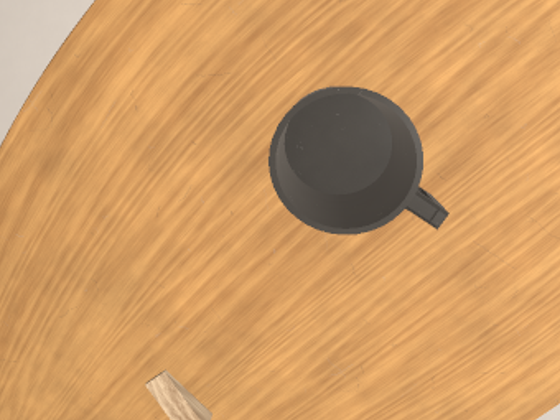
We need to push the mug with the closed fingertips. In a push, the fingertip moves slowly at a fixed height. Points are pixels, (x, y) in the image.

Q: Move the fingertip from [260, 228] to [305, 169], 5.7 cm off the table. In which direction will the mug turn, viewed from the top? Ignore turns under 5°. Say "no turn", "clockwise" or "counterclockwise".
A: clockwise

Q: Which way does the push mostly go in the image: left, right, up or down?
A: up
